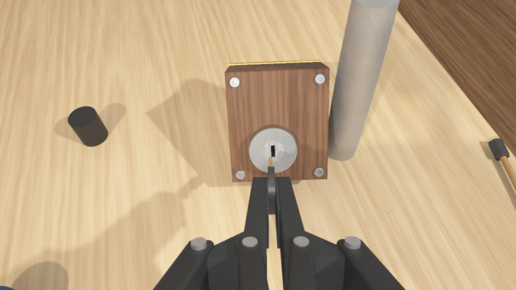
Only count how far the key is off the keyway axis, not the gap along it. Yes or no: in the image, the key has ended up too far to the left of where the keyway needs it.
Yes

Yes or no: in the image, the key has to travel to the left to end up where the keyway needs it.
No
